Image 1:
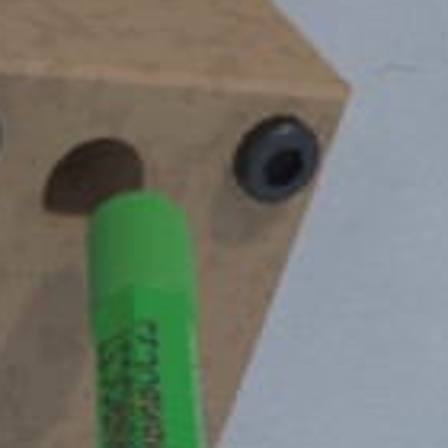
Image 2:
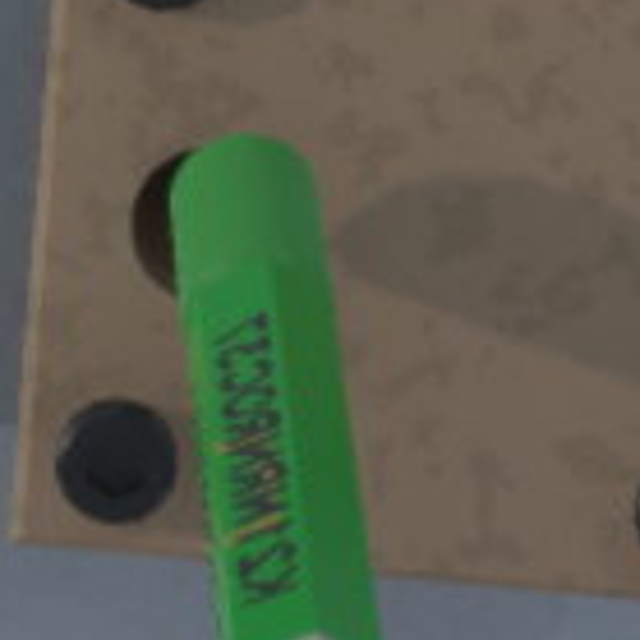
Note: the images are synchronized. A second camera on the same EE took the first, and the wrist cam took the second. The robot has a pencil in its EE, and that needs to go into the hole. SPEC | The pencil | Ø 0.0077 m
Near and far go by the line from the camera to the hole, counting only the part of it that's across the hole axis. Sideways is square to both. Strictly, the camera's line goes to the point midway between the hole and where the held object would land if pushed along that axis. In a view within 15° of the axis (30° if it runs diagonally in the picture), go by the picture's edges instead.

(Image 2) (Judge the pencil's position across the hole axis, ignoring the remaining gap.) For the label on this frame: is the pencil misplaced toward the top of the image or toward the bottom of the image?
Top
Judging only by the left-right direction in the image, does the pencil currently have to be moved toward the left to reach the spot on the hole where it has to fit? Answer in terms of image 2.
Yes
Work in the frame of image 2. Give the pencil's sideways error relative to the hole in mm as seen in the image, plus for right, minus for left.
+1.8 mm
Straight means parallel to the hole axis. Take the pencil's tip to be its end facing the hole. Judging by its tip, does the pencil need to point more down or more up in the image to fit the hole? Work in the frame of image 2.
down
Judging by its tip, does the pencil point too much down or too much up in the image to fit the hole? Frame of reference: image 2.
up
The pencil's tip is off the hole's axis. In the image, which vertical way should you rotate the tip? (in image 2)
Down
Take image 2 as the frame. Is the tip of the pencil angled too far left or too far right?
Too far left
